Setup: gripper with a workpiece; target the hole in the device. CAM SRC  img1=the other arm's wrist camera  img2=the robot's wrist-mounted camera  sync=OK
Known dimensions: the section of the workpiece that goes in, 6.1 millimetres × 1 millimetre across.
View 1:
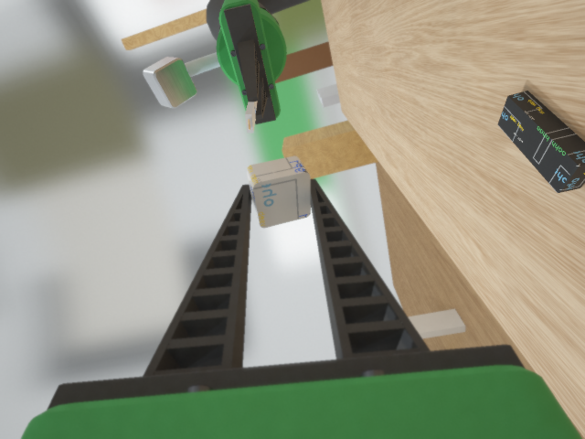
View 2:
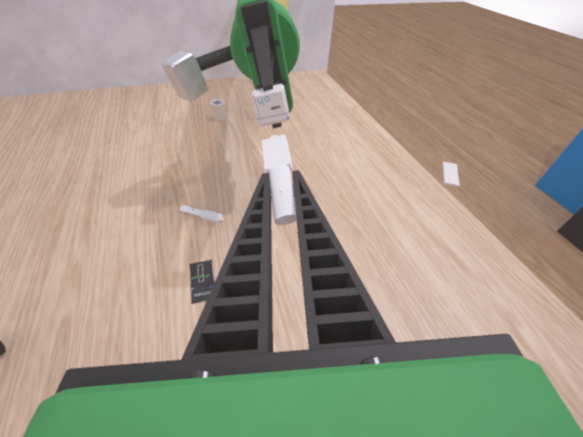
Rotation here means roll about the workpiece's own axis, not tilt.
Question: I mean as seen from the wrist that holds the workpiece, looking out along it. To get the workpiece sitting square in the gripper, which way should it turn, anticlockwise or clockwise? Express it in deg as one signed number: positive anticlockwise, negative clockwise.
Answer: -9.3

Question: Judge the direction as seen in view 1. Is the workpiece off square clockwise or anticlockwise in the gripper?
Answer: Clockwise

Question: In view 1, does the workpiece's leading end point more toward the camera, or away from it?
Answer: Toward
